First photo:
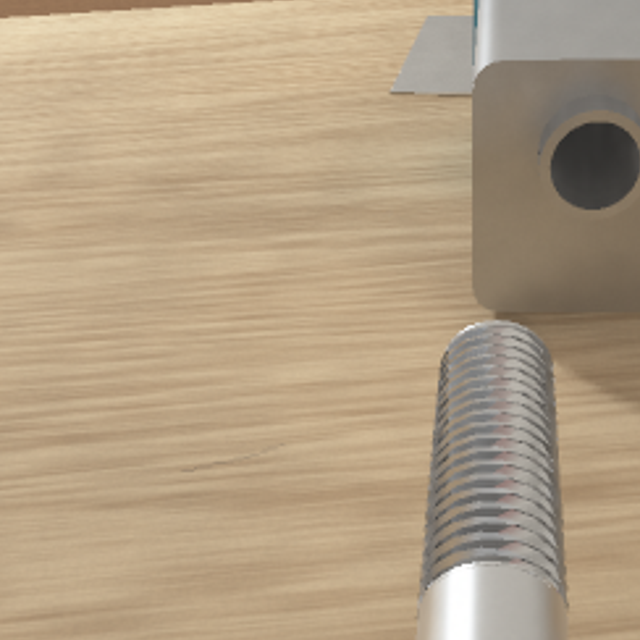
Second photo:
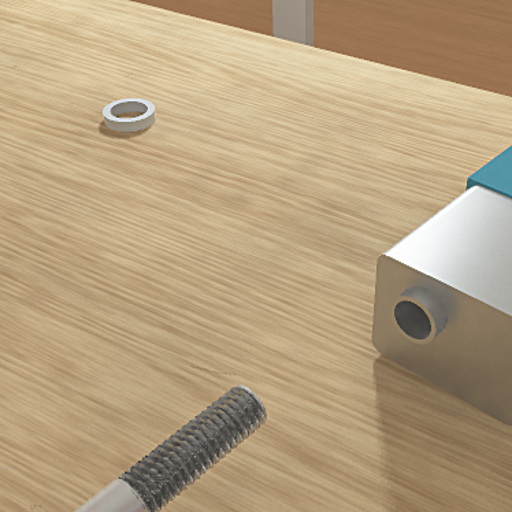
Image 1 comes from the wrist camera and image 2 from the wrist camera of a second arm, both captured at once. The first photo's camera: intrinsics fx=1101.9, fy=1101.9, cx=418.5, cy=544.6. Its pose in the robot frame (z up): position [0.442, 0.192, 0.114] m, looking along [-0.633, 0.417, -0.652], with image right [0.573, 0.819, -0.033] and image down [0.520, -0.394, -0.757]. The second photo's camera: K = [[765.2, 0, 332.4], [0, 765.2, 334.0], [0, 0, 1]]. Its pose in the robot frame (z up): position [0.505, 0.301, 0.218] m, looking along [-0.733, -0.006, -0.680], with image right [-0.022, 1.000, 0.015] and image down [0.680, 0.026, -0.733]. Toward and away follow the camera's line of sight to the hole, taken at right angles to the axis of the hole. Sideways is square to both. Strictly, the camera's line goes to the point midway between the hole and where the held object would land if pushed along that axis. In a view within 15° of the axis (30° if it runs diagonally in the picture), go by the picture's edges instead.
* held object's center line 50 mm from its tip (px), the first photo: (492, 625)
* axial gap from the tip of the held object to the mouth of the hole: 0.0656 m
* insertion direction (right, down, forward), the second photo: [0.64, -0.52, 0.57]
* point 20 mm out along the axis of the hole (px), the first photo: (602, 213)
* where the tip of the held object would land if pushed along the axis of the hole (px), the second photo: (373, 303)

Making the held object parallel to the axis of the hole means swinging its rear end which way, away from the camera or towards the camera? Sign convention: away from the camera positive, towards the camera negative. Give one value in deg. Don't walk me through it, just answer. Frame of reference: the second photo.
0
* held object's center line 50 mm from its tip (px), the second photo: (128, 503)
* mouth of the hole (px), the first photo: (595, 166)

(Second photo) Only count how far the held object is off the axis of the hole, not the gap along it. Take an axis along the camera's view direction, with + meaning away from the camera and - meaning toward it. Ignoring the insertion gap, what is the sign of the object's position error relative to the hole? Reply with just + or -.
+

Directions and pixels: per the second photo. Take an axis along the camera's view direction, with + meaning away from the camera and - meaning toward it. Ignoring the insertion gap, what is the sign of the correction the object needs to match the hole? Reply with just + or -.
-
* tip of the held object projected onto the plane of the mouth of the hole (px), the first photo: (498, 177)
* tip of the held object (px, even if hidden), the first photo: (496, 368)
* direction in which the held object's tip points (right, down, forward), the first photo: [0.06, -0.65, 0.76]
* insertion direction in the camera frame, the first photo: [0.06, -0.65, 0.76]

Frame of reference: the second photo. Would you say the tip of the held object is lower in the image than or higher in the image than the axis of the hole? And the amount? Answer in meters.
higher, 0.0137 m

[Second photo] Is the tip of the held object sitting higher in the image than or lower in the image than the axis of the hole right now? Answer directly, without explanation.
higher
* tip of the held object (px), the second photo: (250, 403)
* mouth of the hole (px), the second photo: (412, 320)

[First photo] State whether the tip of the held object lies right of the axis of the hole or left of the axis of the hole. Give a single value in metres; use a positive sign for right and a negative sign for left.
-0.0175
